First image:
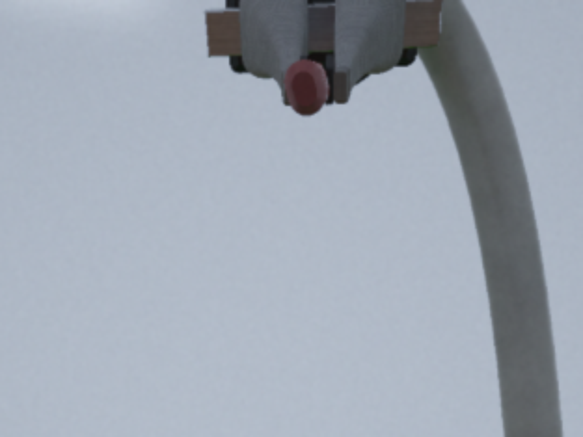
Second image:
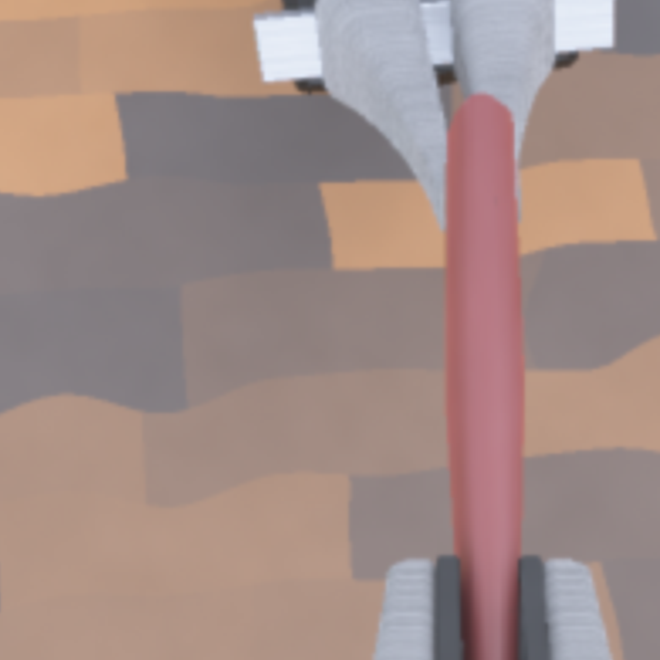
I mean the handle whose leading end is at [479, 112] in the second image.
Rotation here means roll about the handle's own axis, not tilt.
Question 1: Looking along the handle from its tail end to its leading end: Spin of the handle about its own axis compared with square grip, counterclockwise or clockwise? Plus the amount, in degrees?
clockwise, 16 deg

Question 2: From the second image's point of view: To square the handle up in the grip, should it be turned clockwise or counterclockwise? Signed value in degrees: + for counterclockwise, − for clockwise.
16
